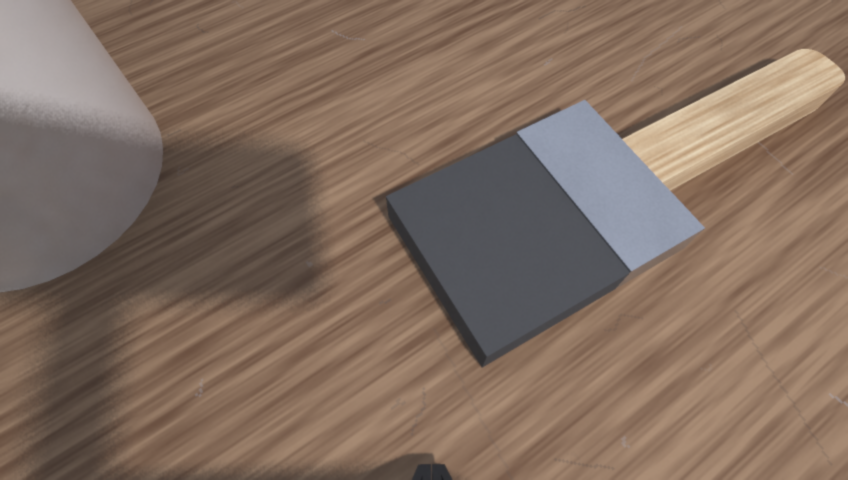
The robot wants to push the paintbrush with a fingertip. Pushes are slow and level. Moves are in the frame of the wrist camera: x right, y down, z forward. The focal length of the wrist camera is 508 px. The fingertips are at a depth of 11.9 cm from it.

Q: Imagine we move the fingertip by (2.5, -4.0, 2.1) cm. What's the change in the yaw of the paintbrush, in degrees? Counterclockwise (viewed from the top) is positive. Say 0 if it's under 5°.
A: 0

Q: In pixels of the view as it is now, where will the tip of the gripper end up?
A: (521, 293)
